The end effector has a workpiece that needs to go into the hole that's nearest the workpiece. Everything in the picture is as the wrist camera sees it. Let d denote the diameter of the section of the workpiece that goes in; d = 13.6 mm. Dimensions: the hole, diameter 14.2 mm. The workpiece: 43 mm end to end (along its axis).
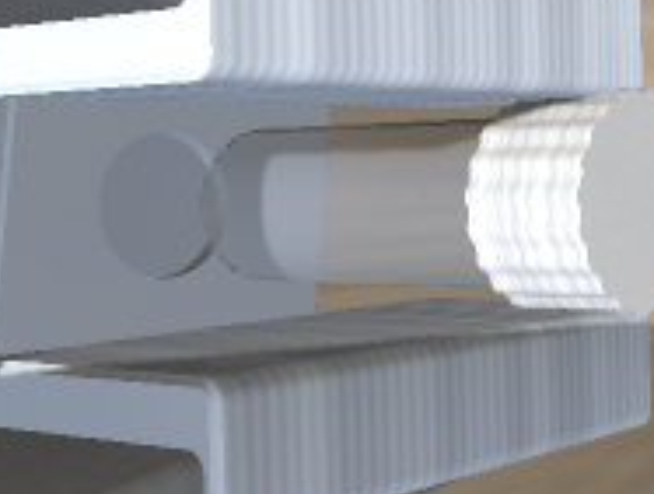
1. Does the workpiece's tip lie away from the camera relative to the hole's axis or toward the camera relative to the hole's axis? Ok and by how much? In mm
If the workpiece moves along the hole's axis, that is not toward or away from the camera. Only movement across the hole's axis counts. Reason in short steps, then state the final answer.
Leading end at [259, 204], hole at [166, 205]
Gap along the axis ≈ 15.5 mm
Pushed straight in, it lands at [149, 205]
Its miss has a component of 16.8 px toward the camera
Scale that way ≈ 9.25 px/mm
Offset = 16.8 / 9.25 = 1.8 mm
Final answer: Toward, 1.8 mm
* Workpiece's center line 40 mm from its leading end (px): [614, 201]
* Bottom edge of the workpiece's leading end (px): [259, 272]
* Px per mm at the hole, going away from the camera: 9.1
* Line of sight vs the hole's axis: 36°
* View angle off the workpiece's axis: 39°
